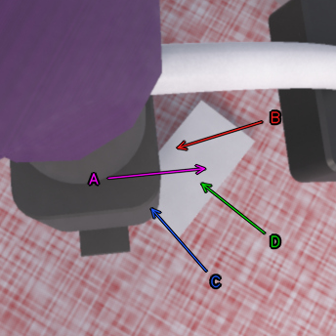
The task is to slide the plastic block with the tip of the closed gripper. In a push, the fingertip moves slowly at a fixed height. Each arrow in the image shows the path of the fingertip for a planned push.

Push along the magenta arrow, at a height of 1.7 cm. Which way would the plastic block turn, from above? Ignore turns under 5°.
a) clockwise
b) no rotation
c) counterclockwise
c
